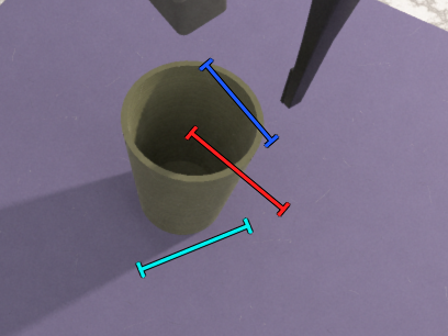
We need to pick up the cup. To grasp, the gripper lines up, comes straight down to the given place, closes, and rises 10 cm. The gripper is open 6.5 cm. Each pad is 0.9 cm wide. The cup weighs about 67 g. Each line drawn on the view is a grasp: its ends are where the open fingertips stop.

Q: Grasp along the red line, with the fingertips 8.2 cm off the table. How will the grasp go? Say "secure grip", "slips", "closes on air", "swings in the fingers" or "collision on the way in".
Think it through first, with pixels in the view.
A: Open fingertips: [191, 132] and [283, 209]
Way in: clear.
The fingers overlap it by 1.3 cm from their tips.
Width at the pads: 0.4 cm
Once gripped, the pads press on it head-on.
Weight: about 67 g
Center of mass: [185, 162], 3.7 cm horizontally from the middle of where it's gripped
The pads can hold that.
Answer: secure grip
